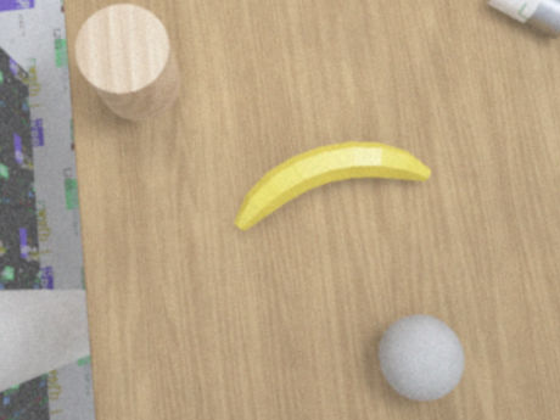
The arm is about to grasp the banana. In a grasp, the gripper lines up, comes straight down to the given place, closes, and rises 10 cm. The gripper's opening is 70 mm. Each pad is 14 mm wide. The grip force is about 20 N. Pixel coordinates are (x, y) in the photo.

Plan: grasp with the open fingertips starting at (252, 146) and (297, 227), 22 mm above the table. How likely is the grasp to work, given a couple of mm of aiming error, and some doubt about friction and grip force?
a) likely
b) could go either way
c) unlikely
b
